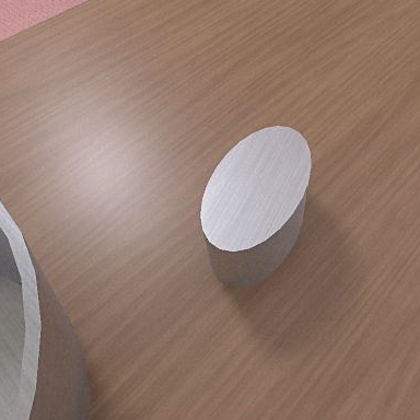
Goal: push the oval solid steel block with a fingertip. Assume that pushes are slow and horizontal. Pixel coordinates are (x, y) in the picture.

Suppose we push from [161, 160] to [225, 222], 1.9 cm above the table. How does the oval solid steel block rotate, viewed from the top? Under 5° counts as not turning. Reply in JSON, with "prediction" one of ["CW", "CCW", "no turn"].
{"prediction": "CCW"}
